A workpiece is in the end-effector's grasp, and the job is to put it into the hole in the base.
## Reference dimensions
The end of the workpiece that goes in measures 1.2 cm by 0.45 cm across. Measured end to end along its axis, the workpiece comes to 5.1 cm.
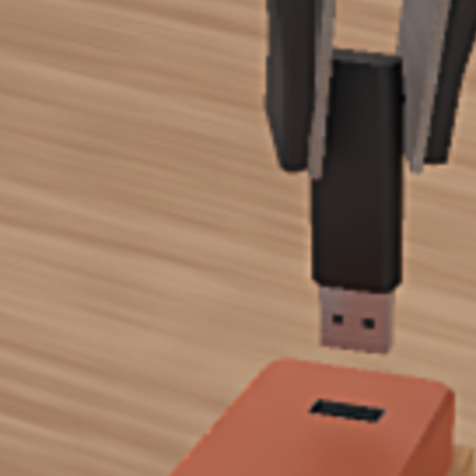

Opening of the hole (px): (346, 411)
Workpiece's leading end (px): (357, 345)
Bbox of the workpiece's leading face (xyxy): [319, 335, 394, 356]
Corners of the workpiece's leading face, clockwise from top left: (328, 335), (394, 344), (387, 356), (319, 346)
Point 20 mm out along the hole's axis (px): (346, 306)
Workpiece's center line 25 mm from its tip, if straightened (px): (357, 210)
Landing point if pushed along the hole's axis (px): (357, 397)
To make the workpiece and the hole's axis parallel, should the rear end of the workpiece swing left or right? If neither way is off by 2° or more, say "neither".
neither
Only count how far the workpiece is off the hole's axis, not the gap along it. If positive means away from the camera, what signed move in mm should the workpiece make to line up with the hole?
-4.6 mm
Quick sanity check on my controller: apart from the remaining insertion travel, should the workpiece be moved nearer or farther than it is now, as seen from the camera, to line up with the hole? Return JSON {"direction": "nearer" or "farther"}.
{"direction": "nearer"}
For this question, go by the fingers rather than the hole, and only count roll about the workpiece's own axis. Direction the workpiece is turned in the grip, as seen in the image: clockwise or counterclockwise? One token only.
clockwise
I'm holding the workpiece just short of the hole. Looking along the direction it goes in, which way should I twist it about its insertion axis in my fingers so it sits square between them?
Counterclockwise
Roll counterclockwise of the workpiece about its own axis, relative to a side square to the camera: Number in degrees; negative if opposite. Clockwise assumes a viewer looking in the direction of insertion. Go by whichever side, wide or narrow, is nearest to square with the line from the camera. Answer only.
-18
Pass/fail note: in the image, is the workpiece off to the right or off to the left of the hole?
Off to the right
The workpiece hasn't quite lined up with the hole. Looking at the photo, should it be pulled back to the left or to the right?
It should be pulled back to the left.
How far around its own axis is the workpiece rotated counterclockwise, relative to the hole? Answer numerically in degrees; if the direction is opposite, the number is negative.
1
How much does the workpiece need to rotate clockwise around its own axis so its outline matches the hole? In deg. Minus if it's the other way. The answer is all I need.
1
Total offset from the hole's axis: 0.50 cm
